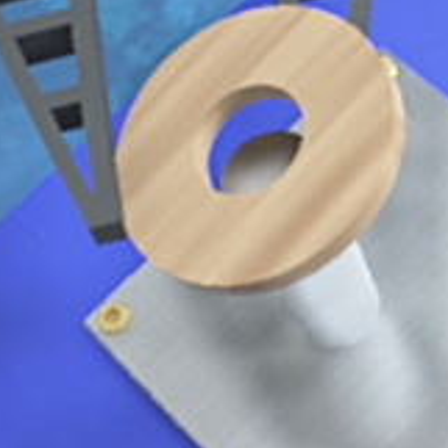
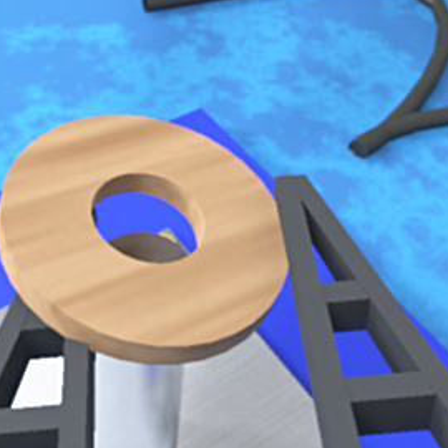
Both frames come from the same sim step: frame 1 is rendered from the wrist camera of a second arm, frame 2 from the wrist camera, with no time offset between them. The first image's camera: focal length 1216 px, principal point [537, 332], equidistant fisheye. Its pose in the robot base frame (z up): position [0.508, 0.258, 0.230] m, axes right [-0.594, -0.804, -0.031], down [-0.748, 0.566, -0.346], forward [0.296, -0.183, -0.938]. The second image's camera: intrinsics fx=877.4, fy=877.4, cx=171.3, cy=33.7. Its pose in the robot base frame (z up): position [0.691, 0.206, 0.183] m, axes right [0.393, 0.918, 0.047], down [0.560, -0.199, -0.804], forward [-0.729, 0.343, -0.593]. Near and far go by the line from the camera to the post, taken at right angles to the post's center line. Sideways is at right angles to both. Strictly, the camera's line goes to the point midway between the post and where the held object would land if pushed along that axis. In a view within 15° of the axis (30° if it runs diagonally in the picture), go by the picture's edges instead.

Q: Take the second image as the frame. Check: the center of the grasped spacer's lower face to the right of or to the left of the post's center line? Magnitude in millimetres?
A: 0.2 mm left
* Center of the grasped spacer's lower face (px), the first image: [261, 152]
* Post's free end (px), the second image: [141, 271]
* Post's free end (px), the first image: [272, 177]
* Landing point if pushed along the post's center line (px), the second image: [140, 270]

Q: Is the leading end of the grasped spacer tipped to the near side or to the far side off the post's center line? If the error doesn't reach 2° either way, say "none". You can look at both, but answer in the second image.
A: none
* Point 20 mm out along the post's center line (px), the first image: [240, 112]
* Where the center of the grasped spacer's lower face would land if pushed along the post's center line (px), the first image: [273, 178]
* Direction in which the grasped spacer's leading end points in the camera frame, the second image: [-0.24, 0.79, 0.57]

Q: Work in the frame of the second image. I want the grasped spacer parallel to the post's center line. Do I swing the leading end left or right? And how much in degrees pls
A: 11° right

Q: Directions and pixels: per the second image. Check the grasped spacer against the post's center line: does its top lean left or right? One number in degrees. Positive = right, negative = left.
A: 11
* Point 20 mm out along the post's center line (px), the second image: [145, 186]
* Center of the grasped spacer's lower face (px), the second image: [141, 236]

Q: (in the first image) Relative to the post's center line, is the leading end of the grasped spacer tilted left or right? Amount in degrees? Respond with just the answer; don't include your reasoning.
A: 11° right
